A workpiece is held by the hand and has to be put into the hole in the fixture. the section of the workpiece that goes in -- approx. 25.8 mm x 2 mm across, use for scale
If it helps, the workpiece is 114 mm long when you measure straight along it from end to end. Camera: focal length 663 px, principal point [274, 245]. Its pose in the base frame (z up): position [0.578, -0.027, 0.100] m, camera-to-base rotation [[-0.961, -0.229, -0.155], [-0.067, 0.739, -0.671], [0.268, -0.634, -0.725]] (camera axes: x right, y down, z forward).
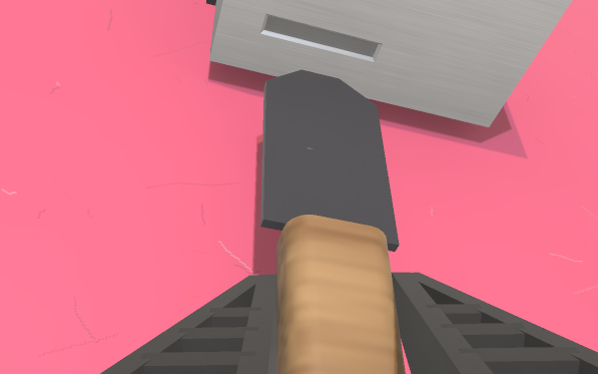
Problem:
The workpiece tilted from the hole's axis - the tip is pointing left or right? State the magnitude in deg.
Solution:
0 degrees
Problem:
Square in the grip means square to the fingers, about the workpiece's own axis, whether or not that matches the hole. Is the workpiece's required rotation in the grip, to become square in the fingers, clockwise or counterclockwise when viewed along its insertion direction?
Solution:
Counterclockwise
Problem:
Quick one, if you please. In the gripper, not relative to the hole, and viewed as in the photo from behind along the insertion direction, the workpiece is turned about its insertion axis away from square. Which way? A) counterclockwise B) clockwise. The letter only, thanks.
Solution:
B
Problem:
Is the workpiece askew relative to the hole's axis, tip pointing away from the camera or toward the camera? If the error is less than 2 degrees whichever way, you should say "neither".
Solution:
neither
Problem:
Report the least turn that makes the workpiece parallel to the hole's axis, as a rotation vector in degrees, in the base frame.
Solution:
[0, 0, 0]
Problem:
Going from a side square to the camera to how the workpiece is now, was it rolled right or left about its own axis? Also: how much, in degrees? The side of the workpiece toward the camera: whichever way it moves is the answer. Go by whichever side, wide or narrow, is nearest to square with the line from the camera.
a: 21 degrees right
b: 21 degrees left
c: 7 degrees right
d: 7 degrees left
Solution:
a
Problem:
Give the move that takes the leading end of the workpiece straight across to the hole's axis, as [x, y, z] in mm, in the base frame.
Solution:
[-0.1, 0.0, 2.7]
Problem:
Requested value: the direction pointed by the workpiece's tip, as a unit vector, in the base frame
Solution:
[0.07, -1.00, 0.00]
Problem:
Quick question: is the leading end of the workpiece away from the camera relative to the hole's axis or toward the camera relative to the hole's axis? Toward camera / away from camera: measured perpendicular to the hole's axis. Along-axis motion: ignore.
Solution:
Away
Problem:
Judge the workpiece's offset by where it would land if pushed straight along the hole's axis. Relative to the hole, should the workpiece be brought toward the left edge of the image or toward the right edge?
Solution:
It should be brought toward the right edge.
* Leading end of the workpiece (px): [319, 75]
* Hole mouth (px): [321, 38]
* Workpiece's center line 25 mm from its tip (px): [324, 146]
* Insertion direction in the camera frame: [0.00, -0.75, 0.66]
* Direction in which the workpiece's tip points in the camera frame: [0.00, -0.75, 0.66]
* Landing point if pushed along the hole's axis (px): [317, 48]
